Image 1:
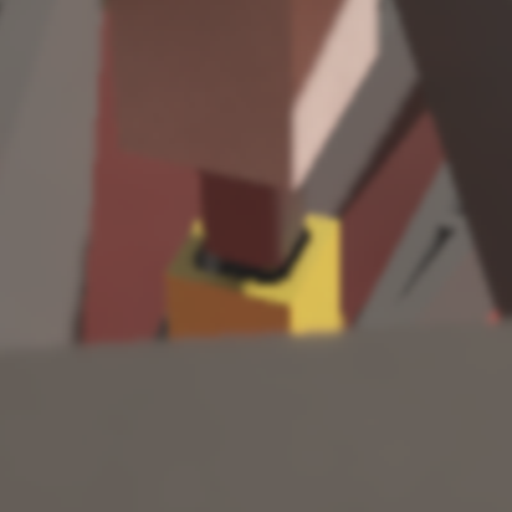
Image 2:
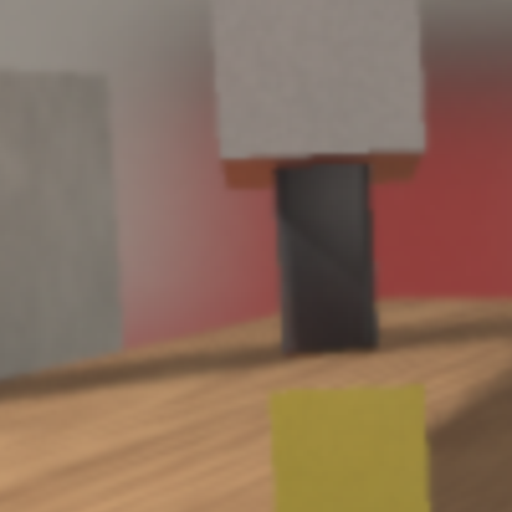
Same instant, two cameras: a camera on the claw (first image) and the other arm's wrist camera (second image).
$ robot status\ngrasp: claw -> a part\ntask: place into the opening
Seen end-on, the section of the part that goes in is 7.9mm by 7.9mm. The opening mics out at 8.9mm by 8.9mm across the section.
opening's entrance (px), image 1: (252, 247)
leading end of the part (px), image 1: (254, 236)
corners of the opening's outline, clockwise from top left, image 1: (225, 208), (315, 228), (280, 288), (188, 266)
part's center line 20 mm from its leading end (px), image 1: (248, 53)
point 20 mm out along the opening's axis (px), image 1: (245, 67)
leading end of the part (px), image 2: (330, 354)
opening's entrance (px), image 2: (344, 390)
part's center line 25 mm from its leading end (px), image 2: (314, 44)
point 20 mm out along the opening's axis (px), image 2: (332, 140)
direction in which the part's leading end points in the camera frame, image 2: [0.05, 0.99, 0.10]
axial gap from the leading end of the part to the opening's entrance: 3 mm
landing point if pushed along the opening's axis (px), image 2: (332, 391)
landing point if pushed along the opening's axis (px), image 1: (255, 261)
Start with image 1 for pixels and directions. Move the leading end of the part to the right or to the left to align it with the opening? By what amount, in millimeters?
0 mm
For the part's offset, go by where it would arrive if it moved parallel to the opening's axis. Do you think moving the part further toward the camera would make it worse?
Yes
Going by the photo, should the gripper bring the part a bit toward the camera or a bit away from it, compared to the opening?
A bit away from the camera, 2 mm.
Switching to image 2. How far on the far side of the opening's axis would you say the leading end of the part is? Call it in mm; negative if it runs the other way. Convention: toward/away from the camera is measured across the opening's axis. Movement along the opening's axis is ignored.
2
